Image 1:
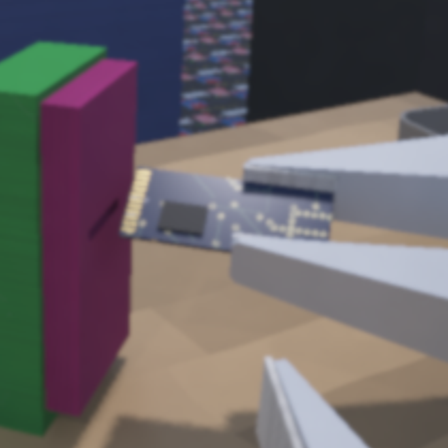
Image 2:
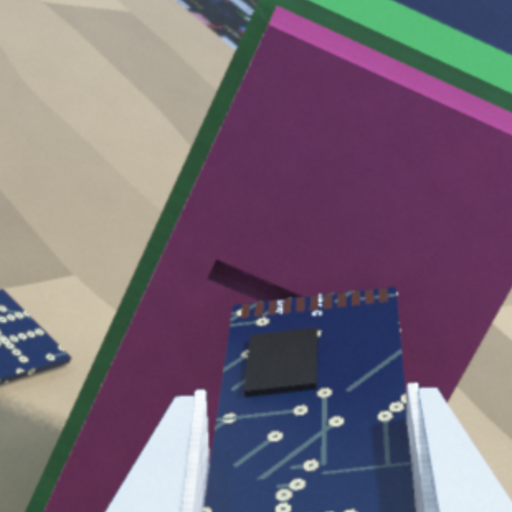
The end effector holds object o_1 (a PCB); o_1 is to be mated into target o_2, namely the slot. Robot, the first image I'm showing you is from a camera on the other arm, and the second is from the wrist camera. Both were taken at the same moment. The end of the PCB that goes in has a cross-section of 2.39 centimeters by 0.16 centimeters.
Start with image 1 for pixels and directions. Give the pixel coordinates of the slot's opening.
[104, 218]
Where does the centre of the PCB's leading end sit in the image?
[128, 200]
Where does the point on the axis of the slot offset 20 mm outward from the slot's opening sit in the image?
[172, 228]
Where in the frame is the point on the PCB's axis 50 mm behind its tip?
[305, 225]
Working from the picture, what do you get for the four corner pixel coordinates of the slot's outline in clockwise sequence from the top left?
[118, 196], [118, 207], [88, 243], [88, 230]
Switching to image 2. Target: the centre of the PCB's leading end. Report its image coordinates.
[315, 299]
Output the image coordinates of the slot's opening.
[290, 302]
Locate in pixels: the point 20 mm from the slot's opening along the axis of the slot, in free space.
[276, 374]
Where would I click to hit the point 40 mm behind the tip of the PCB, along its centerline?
[309, 487]
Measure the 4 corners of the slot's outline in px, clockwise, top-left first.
[216, 259], [372, 326], [362, 345], [206, 278]
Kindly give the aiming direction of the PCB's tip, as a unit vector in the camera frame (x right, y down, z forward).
[-0.03, -0.35, 0.94]
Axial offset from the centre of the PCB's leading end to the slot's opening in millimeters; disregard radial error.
6.6 mm
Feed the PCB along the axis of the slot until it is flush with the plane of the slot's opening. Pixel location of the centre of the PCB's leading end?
[318, 278]
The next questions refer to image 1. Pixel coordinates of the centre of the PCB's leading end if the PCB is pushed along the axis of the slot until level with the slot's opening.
[106, 197]
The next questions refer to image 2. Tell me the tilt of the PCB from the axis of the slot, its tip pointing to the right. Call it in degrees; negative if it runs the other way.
-4
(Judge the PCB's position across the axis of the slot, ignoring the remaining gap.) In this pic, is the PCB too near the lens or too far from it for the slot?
Too near
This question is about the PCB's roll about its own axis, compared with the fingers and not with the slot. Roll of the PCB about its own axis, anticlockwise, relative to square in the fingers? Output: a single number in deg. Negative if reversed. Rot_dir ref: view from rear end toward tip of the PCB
7
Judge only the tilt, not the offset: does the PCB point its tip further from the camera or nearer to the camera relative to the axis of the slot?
nearer
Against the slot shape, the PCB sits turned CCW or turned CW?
CCW
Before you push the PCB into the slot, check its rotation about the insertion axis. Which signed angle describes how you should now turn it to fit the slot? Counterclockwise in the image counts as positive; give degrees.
-32°
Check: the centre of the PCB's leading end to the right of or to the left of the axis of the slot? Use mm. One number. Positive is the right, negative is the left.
3.6
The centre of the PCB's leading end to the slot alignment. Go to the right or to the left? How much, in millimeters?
left, 3.6 mm
